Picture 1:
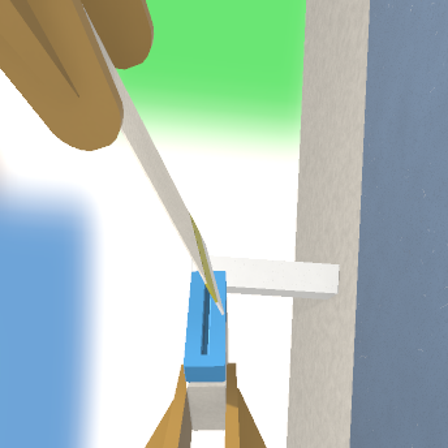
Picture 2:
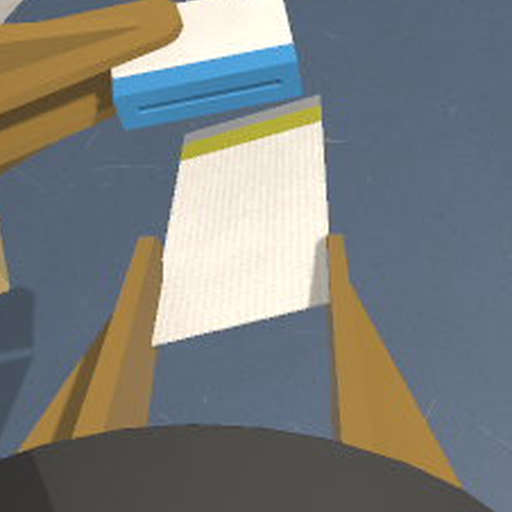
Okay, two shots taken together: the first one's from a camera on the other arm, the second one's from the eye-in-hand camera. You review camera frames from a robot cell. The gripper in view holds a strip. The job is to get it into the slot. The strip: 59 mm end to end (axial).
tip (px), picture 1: (213, 277)
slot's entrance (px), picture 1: (206, 314)
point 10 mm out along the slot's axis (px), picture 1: (203, 279)
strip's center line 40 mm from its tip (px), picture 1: (129, 119)
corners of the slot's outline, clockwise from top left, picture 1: (205, 279), (210, 279), (207, 353), (201, 354)
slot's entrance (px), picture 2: (208, 96)
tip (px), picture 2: (251, 115)
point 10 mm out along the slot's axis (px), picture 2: (214, 135)
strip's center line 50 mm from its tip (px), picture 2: (240, 281)
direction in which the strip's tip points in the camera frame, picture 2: [0.01, -0.63, 0.78]
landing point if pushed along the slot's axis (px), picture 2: (248, 95)
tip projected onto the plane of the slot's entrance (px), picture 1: (214, 295)
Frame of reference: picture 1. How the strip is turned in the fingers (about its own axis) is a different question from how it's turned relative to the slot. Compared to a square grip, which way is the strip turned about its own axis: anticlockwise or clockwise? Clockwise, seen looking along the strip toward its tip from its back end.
anticlockwise
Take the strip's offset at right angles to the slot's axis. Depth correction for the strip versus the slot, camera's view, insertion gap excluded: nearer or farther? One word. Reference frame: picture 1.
nearer
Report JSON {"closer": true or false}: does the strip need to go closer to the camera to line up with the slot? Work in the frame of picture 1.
{"closer": true}
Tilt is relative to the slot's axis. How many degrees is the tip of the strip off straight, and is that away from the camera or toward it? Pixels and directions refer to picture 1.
6°, away from the camera
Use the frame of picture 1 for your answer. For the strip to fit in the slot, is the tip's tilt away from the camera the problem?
Yes
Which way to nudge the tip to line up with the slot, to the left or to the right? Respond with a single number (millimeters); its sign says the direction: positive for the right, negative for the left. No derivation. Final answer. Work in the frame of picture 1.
-2.3
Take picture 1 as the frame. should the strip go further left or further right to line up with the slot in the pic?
further left
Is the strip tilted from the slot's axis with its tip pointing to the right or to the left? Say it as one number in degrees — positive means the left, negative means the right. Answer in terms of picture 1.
-19
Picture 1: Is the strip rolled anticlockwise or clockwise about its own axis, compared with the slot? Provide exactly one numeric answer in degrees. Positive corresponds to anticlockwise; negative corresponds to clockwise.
+10
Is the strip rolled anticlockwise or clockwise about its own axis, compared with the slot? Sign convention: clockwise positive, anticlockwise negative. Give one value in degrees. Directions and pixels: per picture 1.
-10
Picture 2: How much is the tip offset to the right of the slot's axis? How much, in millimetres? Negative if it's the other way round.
+7.4
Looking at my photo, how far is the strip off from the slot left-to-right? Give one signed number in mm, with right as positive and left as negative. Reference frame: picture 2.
+7.4 mm
